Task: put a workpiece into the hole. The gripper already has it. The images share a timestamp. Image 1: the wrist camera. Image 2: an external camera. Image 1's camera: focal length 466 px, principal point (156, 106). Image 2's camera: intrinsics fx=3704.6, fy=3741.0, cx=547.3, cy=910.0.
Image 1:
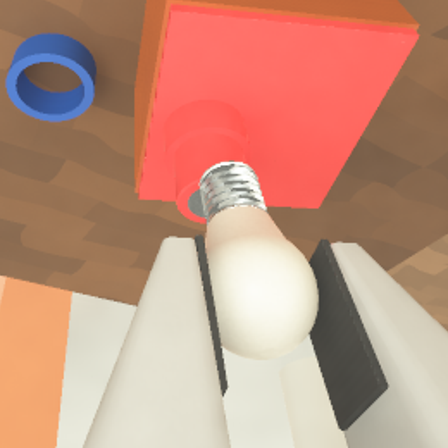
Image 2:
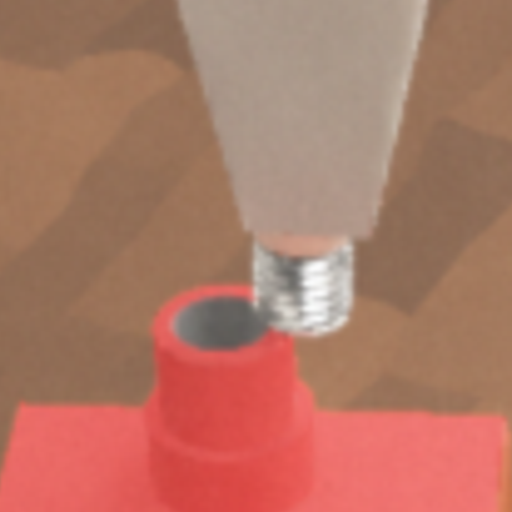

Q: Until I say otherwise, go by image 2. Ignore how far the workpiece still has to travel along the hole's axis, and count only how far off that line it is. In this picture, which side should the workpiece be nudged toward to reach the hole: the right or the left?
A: It should be nudged toward the left.
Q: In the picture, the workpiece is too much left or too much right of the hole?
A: Too much right
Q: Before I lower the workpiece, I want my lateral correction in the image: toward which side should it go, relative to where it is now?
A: The left.
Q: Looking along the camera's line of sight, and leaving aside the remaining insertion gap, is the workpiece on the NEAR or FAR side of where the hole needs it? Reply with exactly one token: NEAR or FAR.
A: NEAR
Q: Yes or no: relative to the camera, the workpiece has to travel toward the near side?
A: No
